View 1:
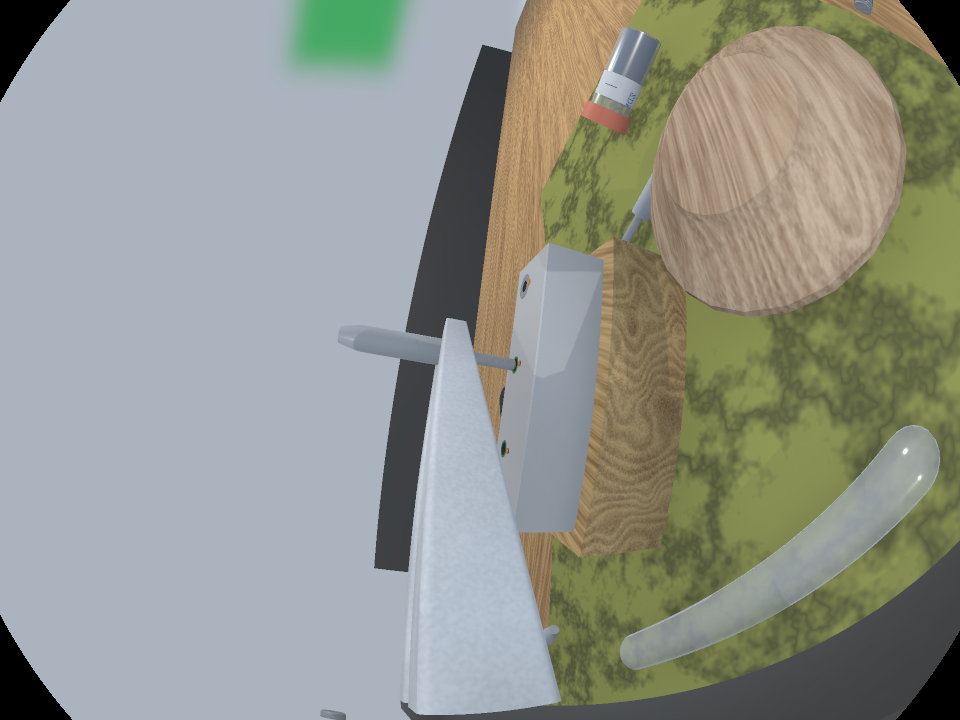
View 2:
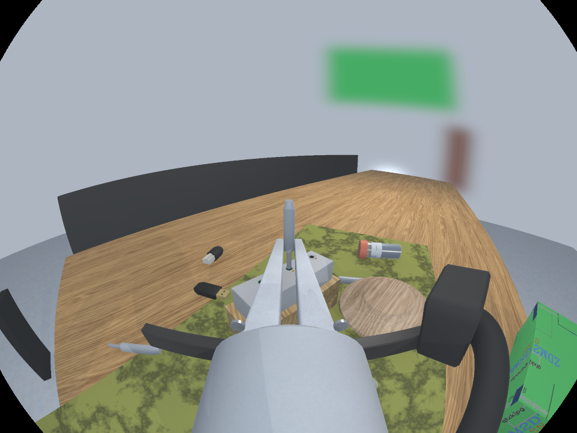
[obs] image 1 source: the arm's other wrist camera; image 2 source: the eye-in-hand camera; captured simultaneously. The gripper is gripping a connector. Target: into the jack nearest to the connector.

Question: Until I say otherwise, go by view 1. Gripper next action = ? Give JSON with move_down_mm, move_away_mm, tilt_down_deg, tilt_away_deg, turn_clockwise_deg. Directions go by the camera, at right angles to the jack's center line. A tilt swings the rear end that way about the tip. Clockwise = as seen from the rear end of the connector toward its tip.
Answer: {"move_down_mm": 0.0, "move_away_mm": -0.1, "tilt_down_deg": 0, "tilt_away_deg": 0, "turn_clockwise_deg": 0}
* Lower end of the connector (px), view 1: (514, 365)
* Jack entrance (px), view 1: (515, 365)
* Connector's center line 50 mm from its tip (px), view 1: (366, 339)
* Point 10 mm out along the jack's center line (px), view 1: (486, 360)
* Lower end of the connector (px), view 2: (289, 268)
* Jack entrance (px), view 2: (289, 268)
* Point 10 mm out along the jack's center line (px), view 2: (289, 258)
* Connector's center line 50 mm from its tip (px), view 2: (289, 211)
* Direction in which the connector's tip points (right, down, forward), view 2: [0.00, 0.94, 0.33]
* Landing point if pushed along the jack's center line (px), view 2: (289, 268)
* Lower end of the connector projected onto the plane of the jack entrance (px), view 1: (515, 365)
